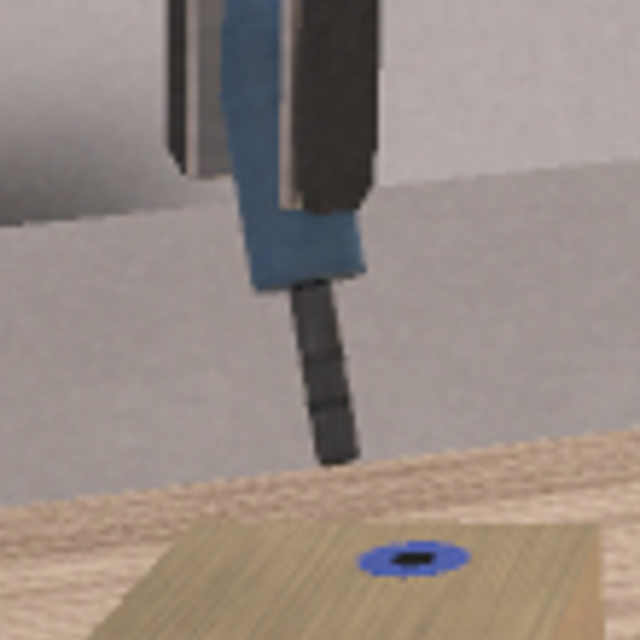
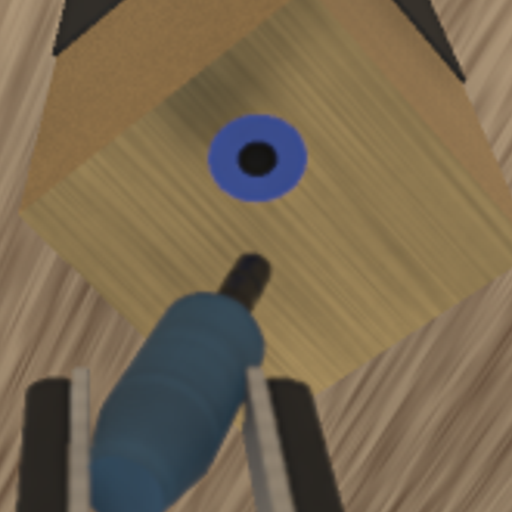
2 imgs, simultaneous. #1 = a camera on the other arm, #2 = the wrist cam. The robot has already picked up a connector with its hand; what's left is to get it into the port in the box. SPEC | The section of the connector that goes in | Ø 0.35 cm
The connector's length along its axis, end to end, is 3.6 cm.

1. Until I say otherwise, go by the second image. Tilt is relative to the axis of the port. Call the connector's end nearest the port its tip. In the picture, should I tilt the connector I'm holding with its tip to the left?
Yes

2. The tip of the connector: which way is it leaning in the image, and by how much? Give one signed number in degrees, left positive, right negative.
-16°

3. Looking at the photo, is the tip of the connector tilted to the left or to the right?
To the right.

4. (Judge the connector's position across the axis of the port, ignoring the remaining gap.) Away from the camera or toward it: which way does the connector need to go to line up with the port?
toward

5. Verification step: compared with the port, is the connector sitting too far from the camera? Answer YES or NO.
YES

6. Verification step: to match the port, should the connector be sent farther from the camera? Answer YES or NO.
NO

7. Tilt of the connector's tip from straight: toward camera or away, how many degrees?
Away, 6°

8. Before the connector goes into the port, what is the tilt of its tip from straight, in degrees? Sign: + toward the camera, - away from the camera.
-6°

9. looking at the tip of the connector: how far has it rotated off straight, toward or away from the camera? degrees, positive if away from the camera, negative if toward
+6°

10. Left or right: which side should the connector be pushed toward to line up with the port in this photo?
right
